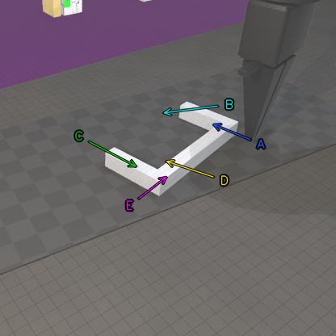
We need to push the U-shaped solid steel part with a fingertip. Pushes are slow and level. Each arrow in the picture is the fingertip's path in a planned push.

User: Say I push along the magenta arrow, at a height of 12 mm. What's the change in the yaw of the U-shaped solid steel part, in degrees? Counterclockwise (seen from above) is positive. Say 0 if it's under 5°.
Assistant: 0
